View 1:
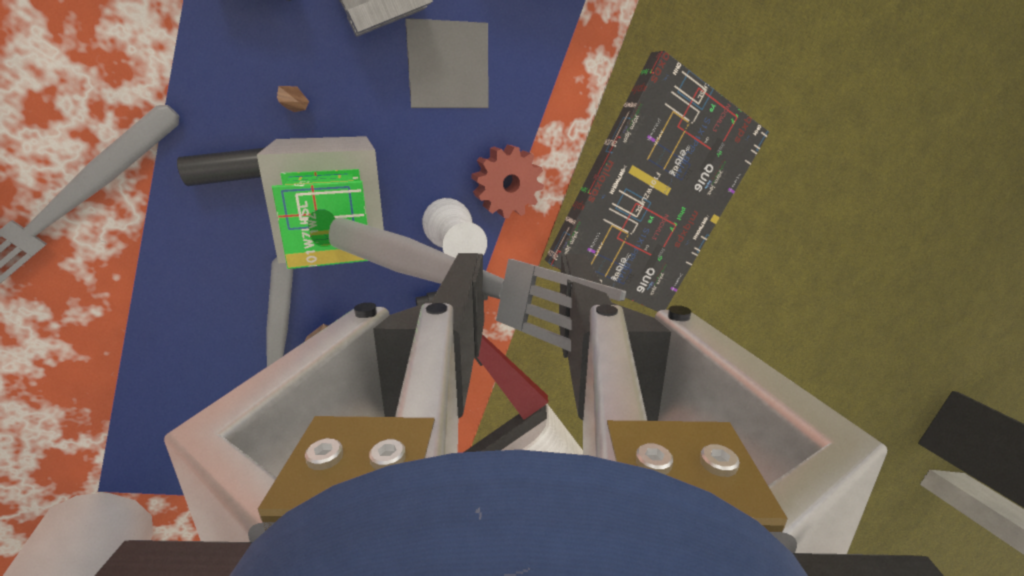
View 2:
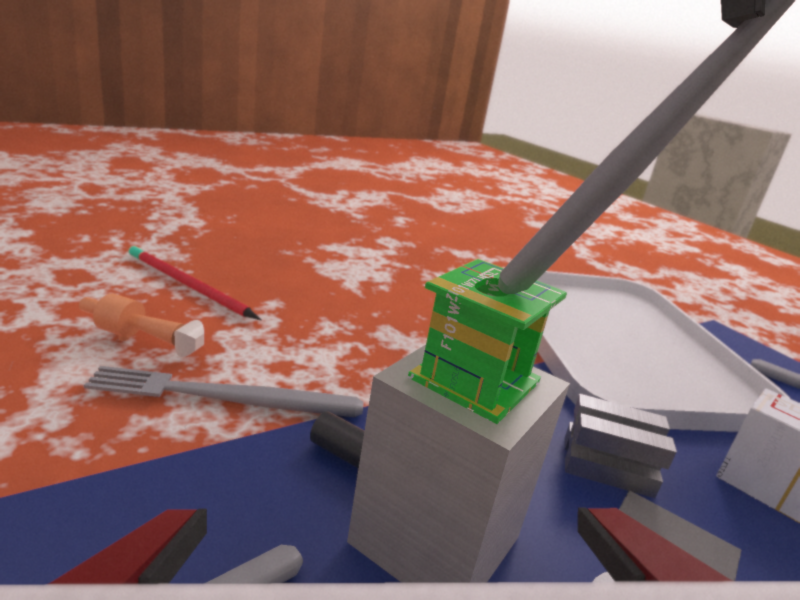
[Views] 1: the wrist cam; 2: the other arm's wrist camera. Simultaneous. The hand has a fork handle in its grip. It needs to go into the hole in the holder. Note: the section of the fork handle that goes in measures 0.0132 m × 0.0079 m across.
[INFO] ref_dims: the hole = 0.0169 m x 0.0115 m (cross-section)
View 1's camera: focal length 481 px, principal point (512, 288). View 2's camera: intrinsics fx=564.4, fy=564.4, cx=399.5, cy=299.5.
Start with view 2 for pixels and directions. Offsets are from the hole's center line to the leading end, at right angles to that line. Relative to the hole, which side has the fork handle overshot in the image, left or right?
Right
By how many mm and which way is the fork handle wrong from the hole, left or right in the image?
4 mm right
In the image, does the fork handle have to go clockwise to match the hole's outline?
No.
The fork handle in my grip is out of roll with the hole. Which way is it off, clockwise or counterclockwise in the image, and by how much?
Clockwise, by 18°.
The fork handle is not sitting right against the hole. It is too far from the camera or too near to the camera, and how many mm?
Too near to the camera, by 3 mm.
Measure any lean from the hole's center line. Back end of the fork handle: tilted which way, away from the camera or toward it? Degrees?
Toward the camera, 9°
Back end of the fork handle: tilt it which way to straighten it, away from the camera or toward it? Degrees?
Away from the camera, 9°
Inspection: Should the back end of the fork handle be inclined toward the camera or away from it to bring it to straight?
The back end should be inclined 9° away from the camera.
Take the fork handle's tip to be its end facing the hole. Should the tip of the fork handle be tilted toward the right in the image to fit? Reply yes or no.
yes
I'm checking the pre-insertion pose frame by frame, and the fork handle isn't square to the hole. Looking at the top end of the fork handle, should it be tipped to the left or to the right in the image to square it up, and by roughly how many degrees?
To the left, about 26°
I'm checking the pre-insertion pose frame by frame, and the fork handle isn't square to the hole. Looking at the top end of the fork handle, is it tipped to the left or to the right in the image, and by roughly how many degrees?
To the right, about 26°
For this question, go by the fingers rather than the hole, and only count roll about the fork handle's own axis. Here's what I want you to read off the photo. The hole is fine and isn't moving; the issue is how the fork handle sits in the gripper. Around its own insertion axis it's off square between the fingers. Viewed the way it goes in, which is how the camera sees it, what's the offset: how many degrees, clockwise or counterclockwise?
16 degrees clockwise
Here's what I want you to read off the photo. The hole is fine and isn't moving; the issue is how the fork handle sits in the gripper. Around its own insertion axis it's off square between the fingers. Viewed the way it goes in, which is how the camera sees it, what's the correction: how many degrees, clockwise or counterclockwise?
16 degrees counterclockwise
